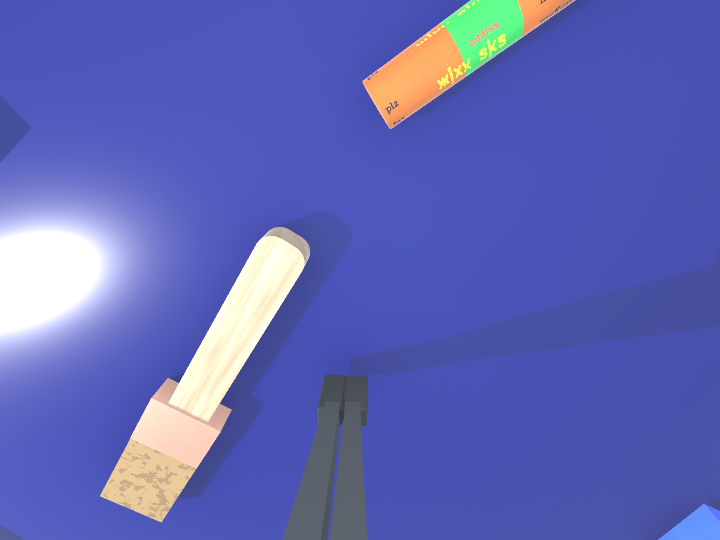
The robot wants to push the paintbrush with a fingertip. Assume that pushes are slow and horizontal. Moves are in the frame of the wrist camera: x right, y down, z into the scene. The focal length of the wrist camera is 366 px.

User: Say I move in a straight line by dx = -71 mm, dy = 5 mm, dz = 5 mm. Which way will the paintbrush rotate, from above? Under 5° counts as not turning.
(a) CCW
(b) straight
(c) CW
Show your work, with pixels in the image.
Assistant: The push goes from (346, 382) to (177, 391).
In the image, it goes mostly left.
The center of mass is at (194, 403).
The push's line passes above the center of mass.
Pushing left, above the center of mass, turns it counterclockwise.
Answer: a
